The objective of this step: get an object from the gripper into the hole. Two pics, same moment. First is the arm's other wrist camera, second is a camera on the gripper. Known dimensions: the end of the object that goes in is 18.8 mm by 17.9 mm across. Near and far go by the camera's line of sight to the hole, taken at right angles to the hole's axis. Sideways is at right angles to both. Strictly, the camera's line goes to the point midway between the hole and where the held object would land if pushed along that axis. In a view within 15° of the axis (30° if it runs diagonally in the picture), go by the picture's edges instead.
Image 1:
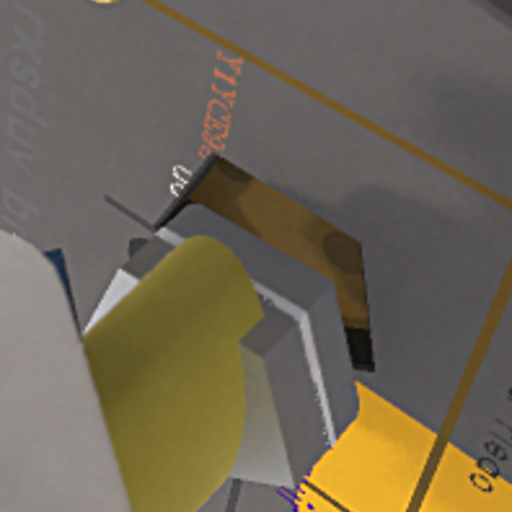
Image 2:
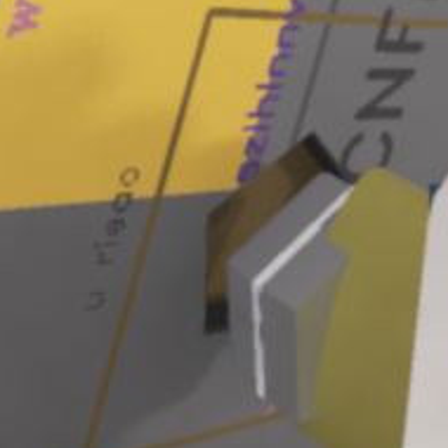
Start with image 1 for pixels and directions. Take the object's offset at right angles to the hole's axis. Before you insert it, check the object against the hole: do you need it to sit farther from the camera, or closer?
Farther
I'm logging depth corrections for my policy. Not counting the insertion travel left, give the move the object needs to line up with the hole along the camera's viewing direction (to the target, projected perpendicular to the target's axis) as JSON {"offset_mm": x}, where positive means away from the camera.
{"offset_mm": 1.4}
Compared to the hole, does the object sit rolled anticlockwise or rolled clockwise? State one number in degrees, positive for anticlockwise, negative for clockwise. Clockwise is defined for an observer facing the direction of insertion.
4.8
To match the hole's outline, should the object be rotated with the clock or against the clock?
with
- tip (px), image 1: [255, 311]
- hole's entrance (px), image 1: [265, 269]
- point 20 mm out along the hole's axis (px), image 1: [101, 436]
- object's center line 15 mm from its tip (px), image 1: [129, 440]
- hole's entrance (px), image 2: [281, 239]
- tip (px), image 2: [296, 272]
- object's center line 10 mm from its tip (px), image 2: [377, 326]
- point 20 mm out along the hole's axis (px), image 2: [443, 347]
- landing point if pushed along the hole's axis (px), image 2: [263, 250]
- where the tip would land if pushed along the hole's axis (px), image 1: [289, 276]
